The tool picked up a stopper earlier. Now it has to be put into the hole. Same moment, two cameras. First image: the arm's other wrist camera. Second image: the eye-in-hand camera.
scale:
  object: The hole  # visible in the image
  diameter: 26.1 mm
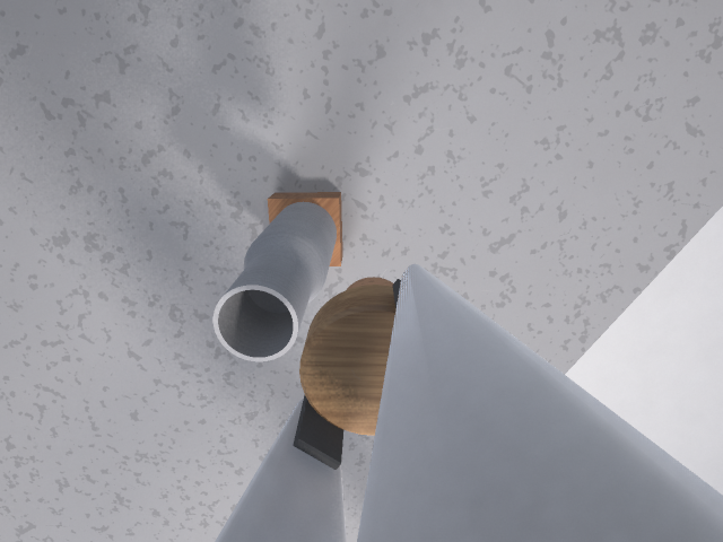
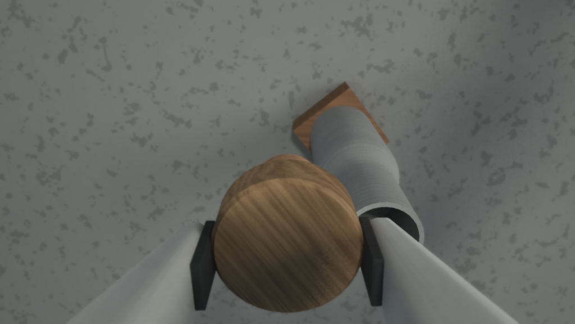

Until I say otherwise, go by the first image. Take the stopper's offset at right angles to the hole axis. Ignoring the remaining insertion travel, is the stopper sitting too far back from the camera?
No.

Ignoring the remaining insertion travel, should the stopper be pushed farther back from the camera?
Yes.
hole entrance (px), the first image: [255, 324]
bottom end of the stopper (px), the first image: [373, 307]
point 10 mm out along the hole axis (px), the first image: [248, 338]
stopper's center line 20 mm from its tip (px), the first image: [373, 337]
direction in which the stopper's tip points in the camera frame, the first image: [0.00, -0.34, 0.94]
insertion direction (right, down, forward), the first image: [0.00, -0.34, 0.94]
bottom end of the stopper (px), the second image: [287, 185]
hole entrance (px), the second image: [382, 240]
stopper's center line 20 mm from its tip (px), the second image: [287, 214]
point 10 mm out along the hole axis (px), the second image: [388, 255]
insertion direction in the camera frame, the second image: [0.00, -0.34, 0.94]
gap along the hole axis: 10.4 mm
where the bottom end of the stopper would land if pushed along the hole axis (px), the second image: [287, 173]
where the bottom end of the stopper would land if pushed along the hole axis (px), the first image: [372, 295]

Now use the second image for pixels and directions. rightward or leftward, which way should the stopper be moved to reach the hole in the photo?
rightward

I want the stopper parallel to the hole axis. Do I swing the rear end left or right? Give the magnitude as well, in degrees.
0°

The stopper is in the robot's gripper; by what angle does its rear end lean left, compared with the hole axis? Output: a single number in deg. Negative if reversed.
0
